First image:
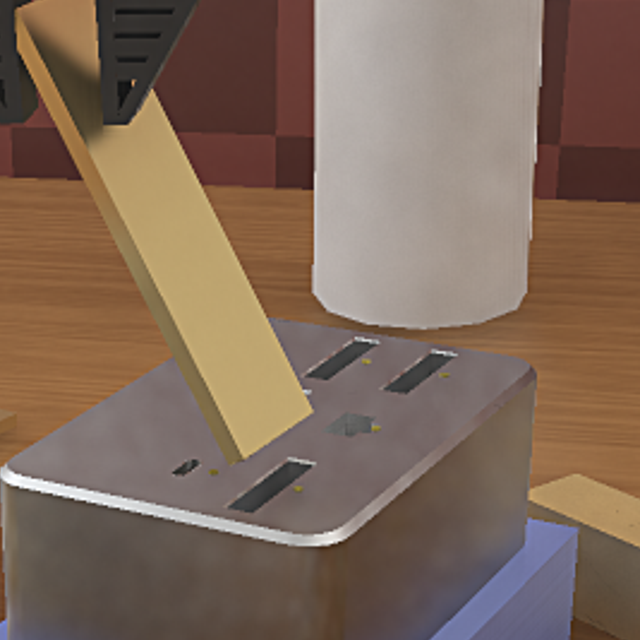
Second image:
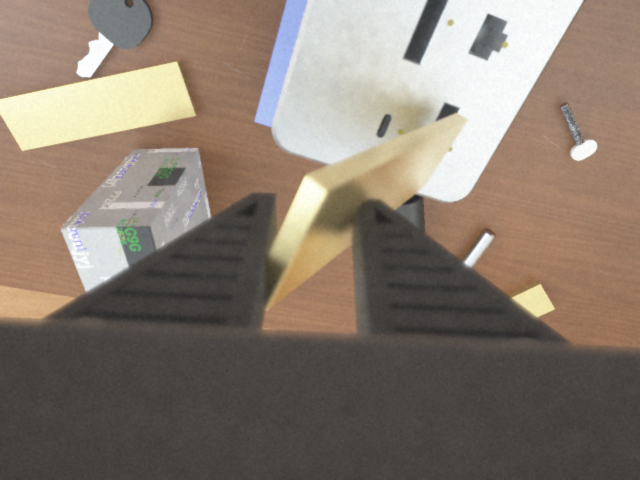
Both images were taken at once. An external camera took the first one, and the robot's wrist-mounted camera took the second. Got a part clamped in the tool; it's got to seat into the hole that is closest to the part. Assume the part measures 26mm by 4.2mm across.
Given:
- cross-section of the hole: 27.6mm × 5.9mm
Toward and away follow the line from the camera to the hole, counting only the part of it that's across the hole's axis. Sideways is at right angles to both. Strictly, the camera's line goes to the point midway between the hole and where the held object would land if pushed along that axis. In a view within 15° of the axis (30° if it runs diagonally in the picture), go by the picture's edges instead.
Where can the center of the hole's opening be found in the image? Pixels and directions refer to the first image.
[270, 484]
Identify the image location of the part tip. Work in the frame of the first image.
[272, 439]
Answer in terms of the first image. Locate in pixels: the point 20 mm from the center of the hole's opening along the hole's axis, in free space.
[271, 389]
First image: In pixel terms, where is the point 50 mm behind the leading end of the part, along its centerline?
[157, 210]
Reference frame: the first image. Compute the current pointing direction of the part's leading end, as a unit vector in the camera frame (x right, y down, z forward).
[0.47, 0.87, 0.16]
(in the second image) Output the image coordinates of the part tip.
[440, 150]
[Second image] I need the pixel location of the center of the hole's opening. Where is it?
[434, 143]
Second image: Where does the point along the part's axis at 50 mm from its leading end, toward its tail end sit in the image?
[386, 185]
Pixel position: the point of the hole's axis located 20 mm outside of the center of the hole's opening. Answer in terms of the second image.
[447, 166]
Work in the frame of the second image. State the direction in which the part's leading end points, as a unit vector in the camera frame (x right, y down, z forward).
[0.48, -0.33, 0.81]
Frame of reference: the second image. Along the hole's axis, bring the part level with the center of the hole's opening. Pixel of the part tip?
[434, 140]
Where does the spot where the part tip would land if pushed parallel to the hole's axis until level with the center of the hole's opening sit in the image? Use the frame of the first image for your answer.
[271, 482]
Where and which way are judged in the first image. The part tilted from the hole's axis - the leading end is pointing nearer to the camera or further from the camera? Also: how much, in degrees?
nearer, 15°
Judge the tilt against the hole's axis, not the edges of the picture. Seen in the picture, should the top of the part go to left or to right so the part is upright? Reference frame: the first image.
right
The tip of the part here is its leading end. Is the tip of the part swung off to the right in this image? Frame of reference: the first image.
Yes.
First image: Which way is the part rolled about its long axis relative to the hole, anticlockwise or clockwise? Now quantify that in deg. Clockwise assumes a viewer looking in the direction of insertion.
clockwise, 5°
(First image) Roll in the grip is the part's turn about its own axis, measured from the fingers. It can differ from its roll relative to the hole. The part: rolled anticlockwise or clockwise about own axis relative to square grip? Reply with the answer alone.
clockwise
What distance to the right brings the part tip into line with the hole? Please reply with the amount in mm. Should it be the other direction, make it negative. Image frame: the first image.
0
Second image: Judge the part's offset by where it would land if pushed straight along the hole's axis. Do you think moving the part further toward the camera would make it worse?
Yes
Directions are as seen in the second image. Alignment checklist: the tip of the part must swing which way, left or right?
left
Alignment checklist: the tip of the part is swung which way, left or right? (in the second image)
right
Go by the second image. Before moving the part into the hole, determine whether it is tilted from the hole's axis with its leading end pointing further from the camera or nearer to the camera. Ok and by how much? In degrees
further, 26°
